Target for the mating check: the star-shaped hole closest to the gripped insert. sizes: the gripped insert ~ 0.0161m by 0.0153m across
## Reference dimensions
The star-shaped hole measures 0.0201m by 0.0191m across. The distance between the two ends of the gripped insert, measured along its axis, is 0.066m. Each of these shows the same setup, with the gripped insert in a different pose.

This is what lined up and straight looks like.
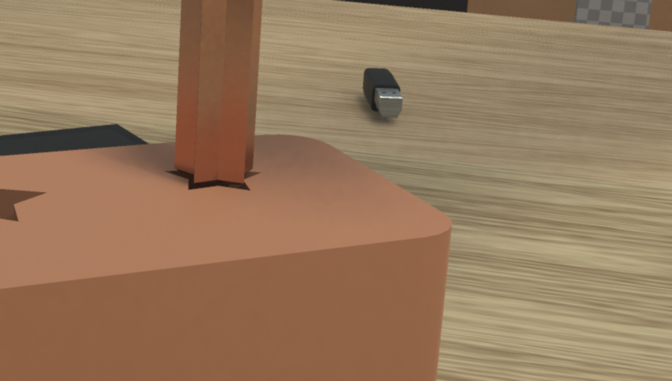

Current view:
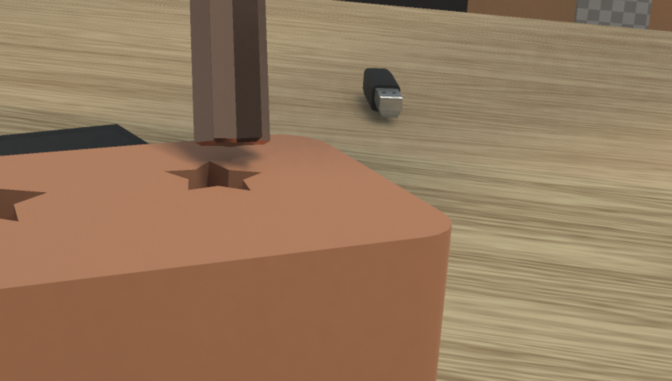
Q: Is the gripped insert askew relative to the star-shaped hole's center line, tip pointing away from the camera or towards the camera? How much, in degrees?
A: 21.8° towards

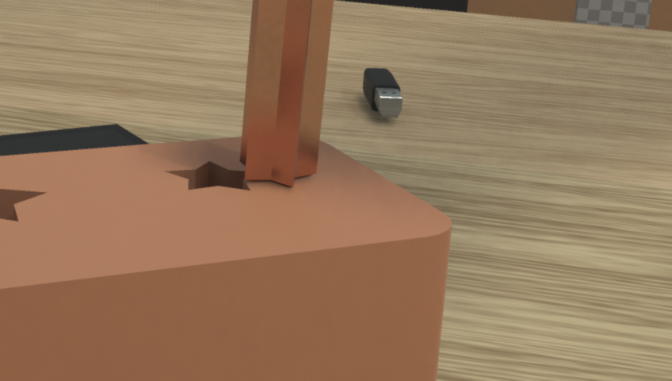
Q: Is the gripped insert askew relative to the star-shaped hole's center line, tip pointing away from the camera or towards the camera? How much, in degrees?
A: 3.8° away

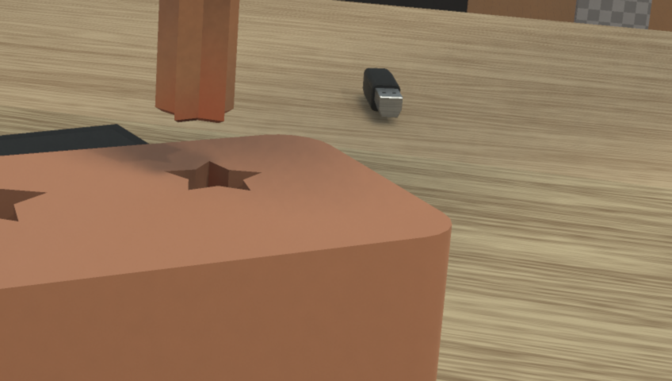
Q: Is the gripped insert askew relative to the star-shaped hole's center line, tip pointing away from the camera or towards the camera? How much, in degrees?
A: 0.1° away

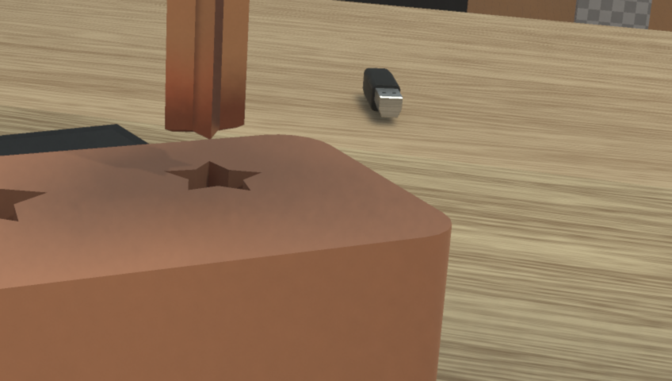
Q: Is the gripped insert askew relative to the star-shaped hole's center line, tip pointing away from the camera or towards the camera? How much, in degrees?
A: 7.3° away

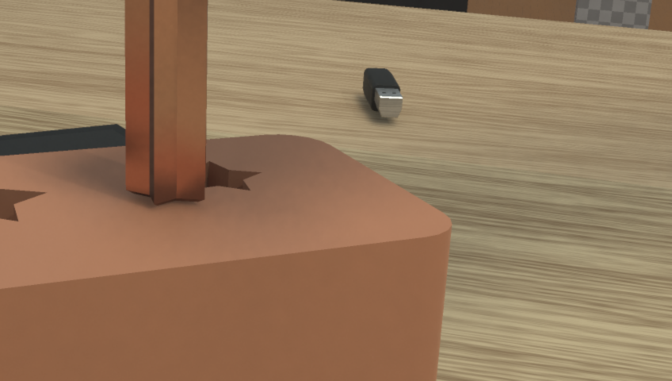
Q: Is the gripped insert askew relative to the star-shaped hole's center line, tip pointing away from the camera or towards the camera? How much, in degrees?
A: 0.9° away
